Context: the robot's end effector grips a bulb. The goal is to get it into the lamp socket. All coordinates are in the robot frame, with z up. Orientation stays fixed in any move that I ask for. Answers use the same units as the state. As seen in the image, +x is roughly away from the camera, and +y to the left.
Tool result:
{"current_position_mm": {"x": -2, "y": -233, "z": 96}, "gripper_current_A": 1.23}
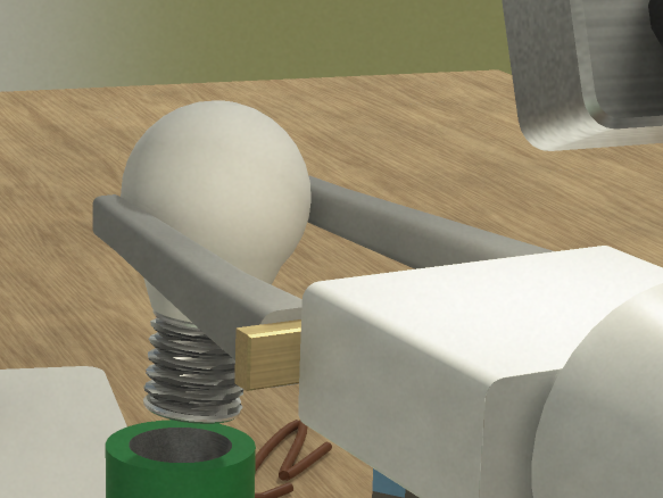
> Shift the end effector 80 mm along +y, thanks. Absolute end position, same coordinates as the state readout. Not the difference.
{"x": -2, "y": -153, "z": 96}

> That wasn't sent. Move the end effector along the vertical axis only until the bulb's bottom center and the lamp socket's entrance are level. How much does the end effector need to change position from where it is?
{"x": 0, "y": 0, "z": -11}
